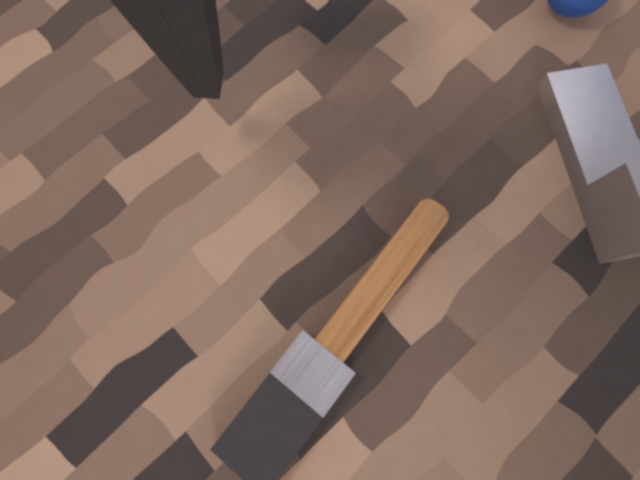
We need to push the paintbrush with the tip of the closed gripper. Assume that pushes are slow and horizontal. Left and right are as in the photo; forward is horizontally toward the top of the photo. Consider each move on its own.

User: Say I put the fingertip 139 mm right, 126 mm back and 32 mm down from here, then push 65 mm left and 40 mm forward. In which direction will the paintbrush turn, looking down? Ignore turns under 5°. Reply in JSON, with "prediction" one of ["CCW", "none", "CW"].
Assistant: {"prediction": "CCW"}

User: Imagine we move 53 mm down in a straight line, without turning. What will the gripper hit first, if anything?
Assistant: The table

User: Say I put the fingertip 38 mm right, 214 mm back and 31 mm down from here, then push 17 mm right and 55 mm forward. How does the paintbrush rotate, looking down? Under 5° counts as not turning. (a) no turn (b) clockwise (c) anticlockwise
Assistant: b

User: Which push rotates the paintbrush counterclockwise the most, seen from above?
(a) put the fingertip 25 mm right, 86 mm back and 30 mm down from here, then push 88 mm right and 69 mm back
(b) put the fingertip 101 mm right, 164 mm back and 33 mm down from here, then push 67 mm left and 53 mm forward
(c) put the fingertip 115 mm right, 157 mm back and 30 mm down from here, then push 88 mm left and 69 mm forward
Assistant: (c)

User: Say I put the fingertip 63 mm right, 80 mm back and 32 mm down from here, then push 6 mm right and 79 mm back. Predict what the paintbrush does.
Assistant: It slides, and turns clockwise by about 20° (seen from above).

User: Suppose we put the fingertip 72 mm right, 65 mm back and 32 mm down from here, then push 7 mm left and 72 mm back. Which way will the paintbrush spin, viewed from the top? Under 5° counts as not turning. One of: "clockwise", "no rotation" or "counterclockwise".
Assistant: clockwise
